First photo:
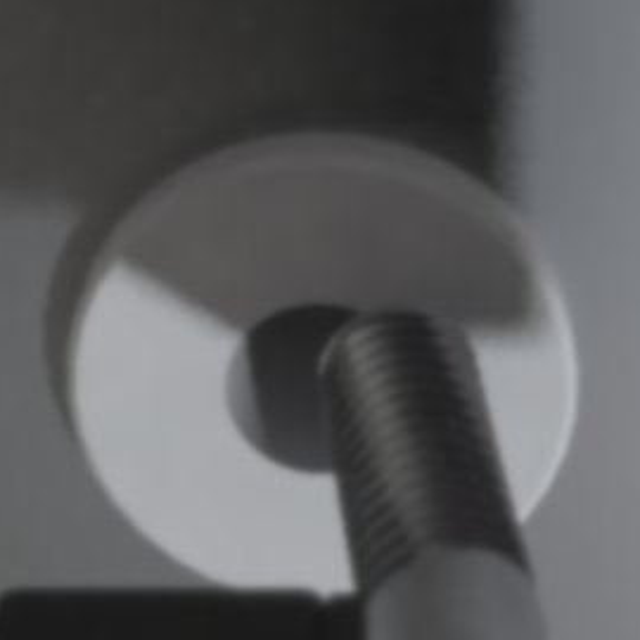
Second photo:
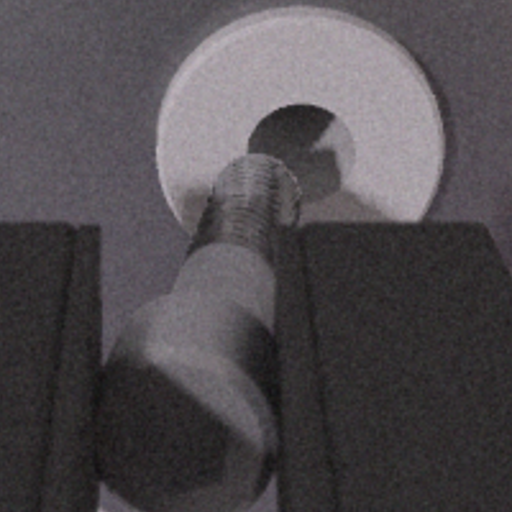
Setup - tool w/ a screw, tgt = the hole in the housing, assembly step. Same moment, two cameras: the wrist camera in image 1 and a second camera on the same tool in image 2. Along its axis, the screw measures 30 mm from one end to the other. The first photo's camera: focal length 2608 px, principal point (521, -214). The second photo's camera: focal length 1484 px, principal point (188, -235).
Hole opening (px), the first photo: (321, 390)
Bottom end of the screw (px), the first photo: (395, 366)
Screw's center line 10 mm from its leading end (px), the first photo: (434, 542)
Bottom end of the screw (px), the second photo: (258, 195)
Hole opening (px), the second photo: (300, 154)
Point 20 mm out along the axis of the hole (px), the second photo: (328, 327)
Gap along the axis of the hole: 1.8 mm
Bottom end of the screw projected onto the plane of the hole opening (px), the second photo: (257, 182)
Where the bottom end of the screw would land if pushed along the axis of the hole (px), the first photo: (397, 342)

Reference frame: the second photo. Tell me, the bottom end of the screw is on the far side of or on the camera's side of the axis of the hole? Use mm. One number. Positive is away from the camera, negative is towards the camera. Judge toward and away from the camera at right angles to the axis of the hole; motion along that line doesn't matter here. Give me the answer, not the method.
+1.7

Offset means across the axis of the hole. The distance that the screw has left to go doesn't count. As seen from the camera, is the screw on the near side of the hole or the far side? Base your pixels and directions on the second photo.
far

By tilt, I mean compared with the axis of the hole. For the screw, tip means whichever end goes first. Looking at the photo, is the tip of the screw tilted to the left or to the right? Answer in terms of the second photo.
To the right.

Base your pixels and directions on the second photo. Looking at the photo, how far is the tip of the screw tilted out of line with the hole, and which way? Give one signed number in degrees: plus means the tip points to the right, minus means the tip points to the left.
9°

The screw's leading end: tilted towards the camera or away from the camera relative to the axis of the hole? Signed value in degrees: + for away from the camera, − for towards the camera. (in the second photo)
+7

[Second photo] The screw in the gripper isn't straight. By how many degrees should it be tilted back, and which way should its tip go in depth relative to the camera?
7°, tip toward the camera

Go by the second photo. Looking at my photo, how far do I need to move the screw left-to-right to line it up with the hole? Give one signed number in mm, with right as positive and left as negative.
+3.2 mm

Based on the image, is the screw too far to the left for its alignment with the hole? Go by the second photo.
Yes

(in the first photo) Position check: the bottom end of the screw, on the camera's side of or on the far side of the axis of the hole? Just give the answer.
Camera's side

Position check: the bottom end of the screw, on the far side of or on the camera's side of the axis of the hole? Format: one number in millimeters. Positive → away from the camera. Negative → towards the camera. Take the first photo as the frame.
-2.4
